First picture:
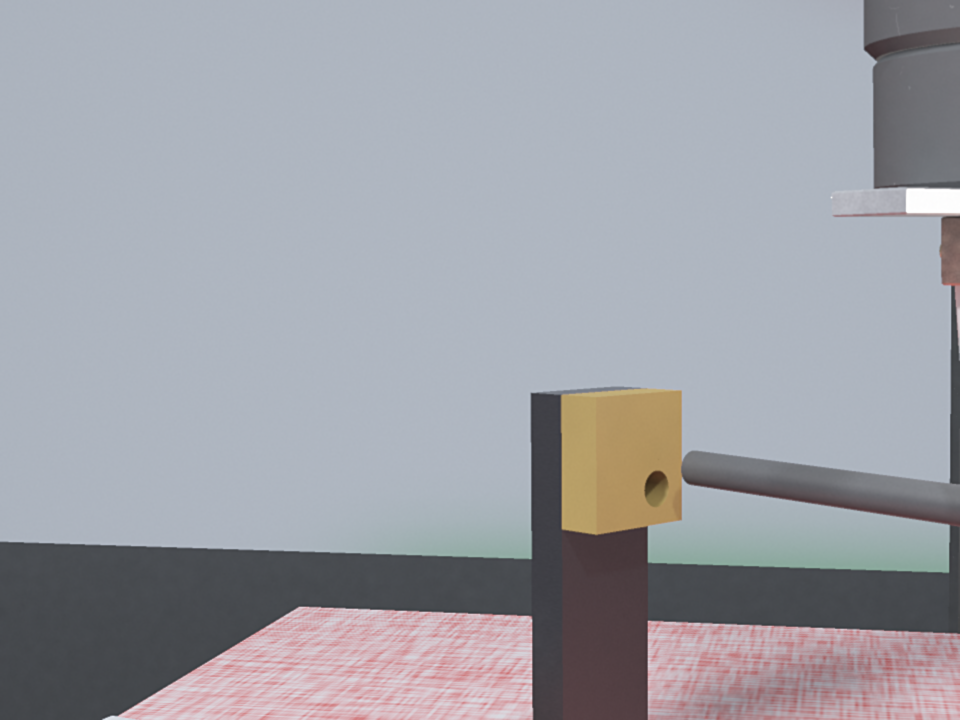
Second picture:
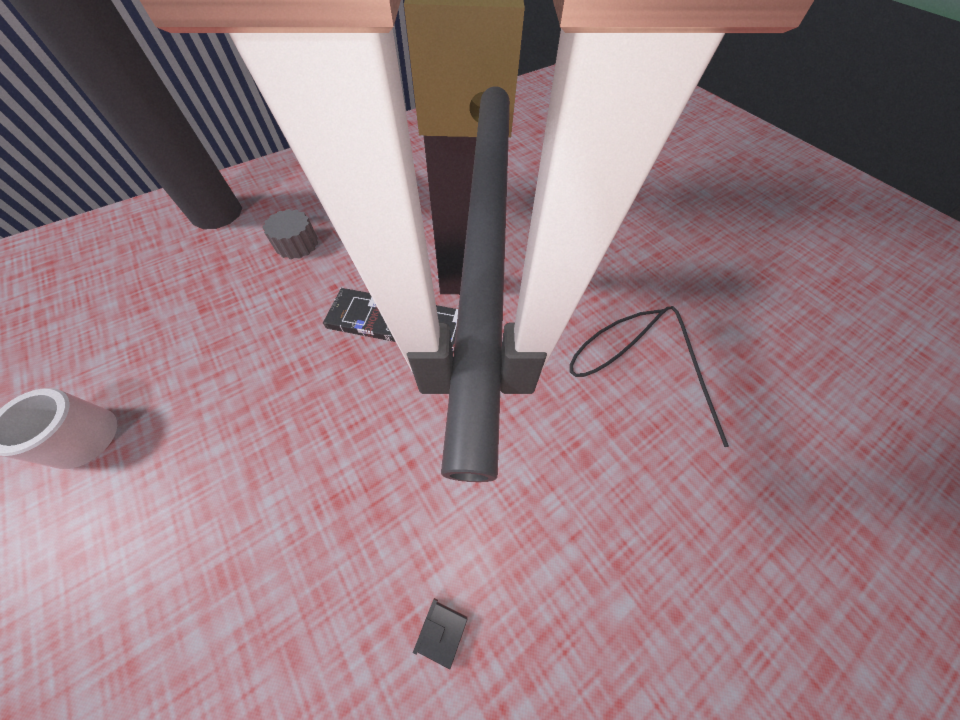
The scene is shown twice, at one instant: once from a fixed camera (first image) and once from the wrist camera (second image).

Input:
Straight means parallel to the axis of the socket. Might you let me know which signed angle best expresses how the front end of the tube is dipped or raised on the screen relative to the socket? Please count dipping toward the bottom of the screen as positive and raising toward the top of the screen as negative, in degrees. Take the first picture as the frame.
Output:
-1.5°

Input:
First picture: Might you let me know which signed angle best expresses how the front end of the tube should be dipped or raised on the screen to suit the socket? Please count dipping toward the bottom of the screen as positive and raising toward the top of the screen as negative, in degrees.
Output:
+1.5°

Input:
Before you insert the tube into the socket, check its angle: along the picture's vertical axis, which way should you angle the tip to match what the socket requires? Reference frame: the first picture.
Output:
Down

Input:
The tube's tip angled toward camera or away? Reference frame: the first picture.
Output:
away

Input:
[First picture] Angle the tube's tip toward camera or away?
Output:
toward

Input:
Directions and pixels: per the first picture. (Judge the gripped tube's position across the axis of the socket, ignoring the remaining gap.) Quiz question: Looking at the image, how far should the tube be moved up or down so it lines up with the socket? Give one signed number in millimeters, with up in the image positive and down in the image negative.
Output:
-8 mm

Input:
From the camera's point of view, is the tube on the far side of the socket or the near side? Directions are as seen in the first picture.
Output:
The far side

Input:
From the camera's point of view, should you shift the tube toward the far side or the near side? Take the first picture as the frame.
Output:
The near side

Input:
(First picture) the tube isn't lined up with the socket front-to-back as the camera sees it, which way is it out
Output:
back, away from the camera
